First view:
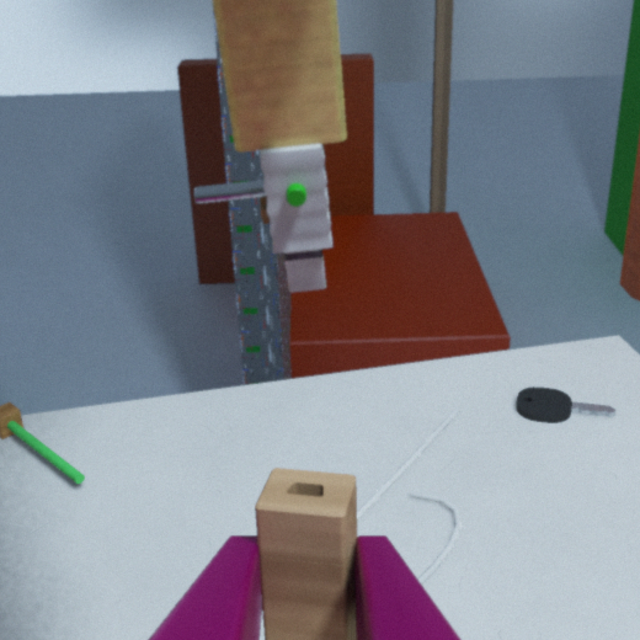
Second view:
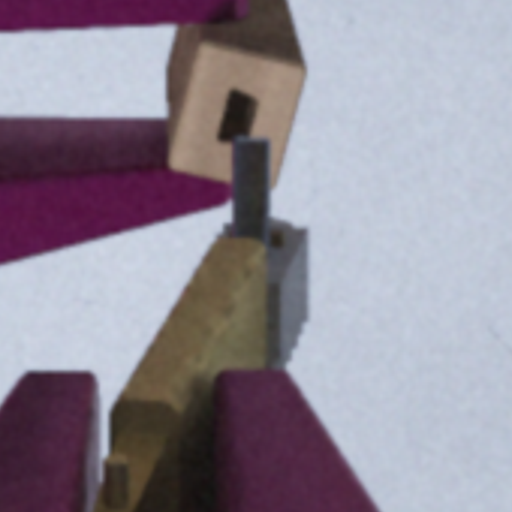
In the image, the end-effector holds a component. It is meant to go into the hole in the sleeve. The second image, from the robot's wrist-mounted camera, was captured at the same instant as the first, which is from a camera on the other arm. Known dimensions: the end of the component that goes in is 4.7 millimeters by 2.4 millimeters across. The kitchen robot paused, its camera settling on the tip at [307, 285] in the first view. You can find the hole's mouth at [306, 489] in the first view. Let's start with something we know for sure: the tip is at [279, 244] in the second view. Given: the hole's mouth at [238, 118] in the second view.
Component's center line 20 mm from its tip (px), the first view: [290, 141]
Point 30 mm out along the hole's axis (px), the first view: [297, 289]
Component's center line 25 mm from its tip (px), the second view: [225, 350]
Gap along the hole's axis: 30 mm
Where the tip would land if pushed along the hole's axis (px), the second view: [258, 131]
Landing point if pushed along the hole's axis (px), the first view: [315, 481]
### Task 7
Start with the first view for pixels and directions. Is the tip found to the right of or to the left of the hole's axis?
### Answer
Right
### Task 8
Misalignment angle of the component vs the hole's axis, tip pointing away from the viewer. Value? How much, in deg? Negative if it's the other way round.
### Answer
12.0
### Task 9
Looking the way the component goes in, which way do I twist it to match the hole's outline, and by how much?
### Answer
Clockwise, 14.3°
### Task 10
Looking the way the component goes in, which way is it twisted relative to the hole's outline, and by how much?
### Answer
Counterclockwise, 14.3°
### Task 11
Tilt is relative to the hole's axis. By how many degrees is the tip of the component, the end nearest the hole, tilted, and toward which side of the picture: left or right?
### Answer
3.6° to the right
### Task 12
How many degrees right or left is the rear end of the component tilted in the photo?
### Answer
3.6° left.
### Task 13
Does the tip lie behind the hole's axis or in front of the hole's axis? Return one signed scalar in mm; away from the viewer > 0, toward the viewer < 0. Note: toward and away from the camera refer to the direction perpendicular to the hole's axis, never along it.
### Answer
2
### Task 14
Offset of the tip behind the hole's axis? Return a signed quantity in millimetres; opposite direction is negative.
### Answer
2
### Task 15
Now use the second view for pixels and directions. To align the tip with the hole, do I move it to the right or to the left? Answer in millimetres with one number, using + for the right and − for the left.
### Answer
-2
